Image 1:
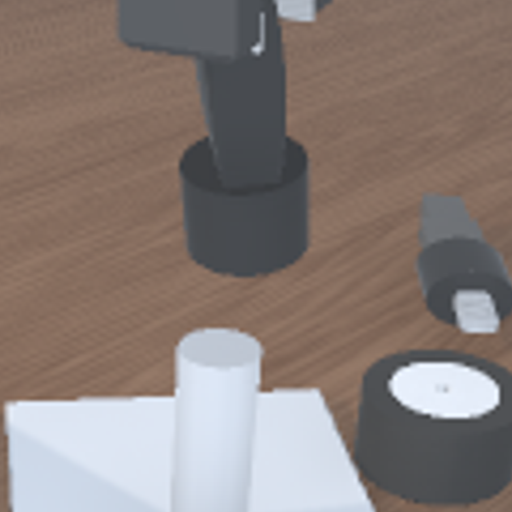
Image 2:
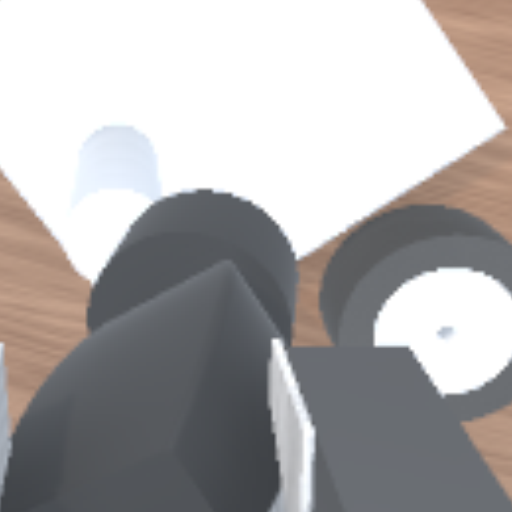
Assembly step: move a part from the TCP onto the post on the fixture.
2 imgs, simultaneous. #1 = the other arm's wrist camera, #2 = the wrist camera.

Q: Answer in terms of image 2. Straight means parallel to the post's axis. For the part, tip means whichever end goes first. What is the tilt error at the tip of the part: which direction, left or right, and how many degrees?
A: Right, 11.7°

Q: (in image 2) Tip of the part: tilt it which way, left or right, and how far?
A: 11.7° to the left

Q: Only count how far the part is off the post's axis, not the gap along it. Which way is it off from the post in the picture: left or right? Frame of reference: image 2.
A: Right

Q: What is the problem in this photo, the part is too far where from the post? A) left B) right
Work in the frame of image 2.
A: B

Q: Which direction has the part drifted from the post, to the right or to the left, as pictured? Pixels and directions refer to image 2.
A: It has drifted to the right.
